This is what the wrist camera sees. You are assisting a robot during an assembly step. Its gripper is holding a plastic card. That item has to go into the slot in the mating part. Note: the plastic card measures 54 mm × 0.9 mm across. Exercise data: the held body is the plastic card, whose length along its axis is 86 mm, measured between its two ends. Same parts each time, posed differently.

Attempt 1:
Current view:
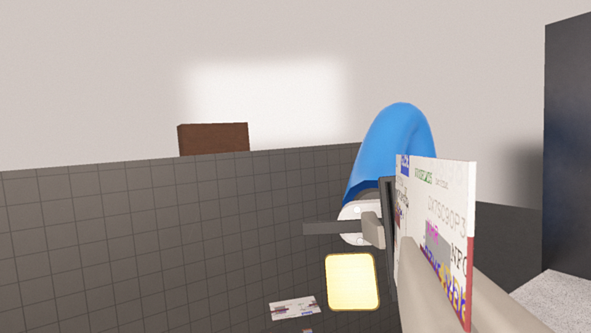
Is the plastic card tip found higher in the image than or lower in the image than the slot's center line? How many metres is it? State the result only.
0.013 m higher

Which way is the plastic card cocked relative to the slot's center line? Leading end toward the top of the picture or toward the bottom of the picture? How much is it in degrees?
6 deg up
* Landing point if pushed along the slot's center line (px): (393, 212)

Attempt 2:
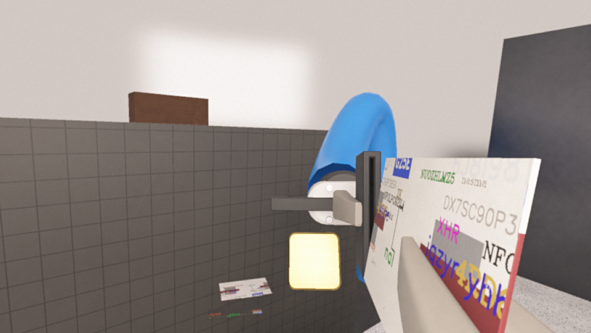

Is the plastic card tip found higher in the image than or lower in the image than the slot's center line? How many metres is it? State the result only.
0.000 m

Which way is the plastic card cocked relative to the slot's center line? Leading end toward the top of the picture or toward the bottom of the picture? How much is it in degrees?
4 deg up
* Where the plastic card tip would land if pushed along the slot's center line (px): (371, 215)

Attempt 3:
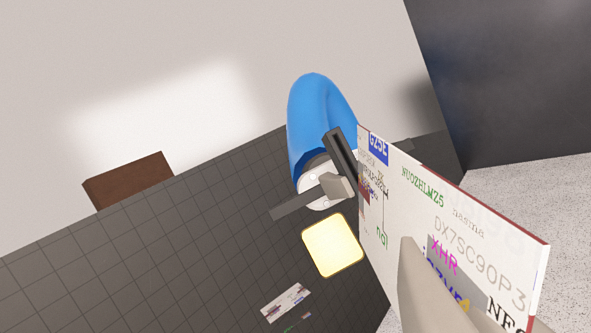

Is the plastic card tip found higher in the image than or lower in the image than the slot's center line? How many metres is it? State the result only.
0.000 m

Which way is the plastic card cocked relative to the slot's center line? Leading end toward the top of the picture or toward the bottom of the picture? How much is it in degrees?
18 deg up
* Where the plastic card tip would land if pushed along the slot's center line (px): (350, 182)

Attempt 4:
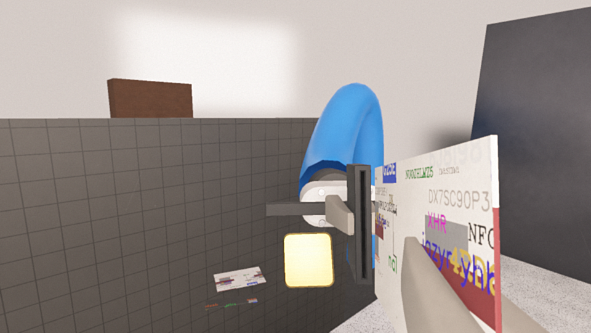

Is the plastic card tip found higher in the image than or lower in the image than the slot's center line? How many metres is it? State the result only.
0.003 m higher

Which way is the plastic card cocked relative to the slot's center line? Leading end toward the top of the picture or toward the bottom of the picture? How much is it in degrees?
5 deg down
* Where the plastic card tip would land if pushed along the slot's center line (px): (367, 219)

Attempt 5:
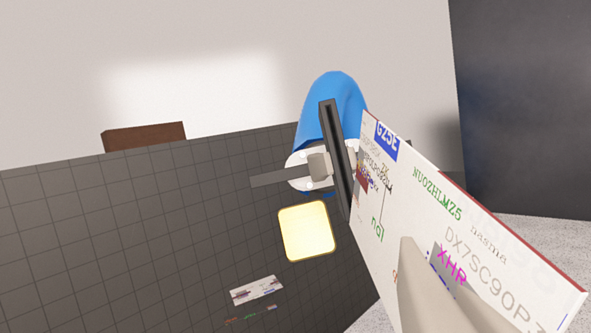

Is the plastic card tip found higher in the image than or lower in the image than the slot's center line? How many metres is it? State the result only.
0.006 m lower

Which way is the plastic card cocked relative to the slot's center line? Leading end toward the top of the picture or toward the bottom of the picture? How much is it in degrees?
26 deg up
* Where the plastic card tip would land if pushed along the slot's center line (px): (351, 171)

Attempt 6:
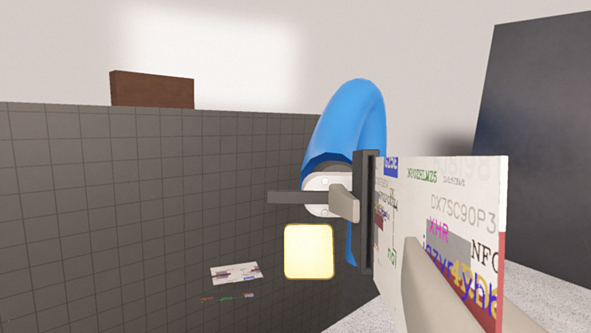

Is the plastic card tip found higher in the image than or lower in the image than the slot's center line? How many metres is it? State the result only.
0.000 m

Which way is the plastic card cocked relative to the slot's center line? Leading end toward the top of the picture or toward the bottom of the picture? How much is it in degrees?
0 deg
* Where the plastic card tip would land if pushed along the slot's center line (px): (369, 212)

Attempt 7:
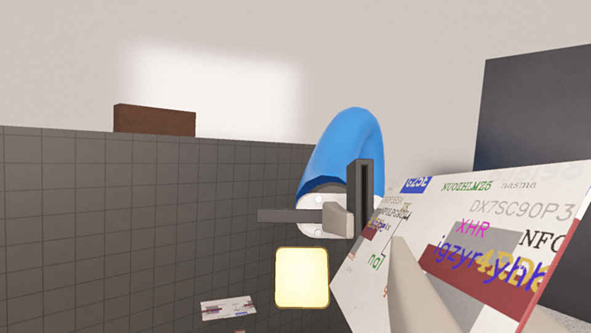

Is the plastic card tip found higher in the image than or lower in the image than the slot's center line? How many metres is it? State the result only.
0.002 m lower

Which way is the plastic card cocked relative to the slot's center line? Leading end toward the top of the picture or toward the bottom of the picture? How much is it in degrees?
0 deg
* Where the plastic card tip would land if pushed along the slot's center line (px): (361, 231)

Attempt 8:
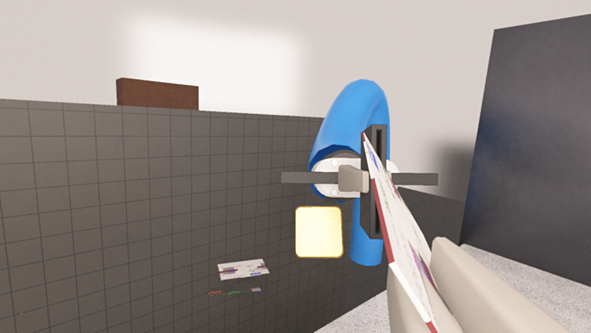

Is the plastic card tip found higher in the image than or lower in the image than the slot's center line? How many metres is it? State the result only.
0.000 m

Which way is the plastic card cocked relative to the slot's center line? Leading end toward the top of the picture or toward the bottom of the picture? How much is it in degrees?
18 deg up
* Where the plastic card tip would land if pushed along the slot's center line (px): (378, 181)
